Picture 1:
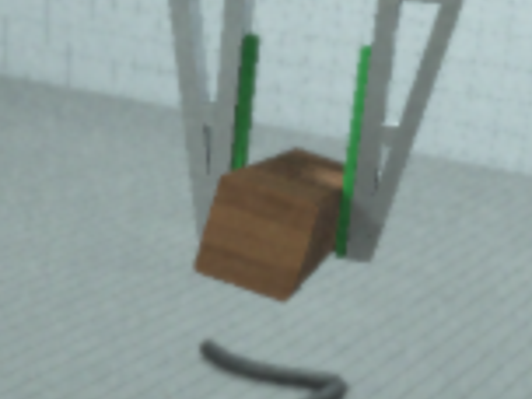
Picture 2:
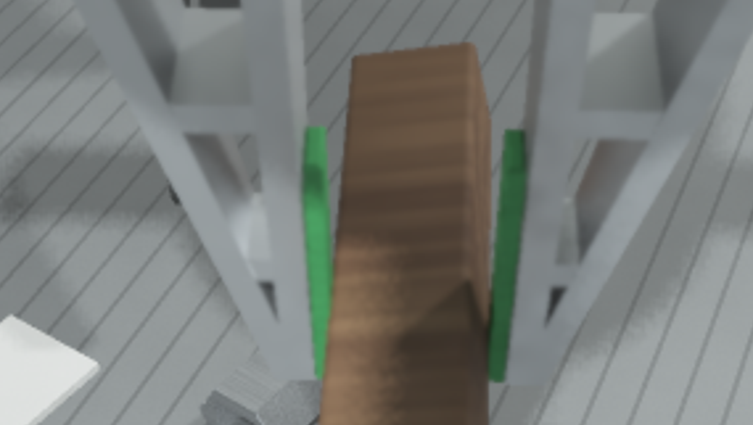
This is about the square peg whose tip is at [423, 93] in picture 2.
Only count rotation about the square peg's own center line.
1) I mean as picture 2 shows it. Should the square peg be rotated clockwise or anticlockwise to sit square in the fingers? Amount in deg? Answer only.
11° clockwise
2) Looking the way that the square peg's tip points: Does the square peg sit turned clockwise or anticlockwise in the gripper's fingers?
Anticlockwise
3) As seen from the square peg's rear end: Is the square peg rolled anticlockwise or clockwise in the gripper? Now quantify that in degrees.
11° anticlockwise
